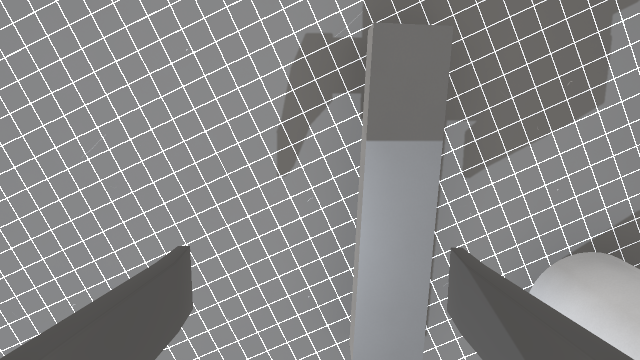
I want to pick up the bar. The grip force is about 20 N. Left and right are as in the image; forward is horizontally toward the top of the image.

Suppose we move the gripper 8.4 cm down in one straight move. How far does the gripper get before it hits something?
About 7.2 cm

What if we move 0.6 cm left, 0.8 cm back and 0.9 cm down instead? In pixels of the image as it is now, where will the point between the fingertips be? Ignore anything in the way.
[304, 290]

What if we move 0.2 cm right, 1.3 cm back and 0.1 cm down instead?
[326, 312]
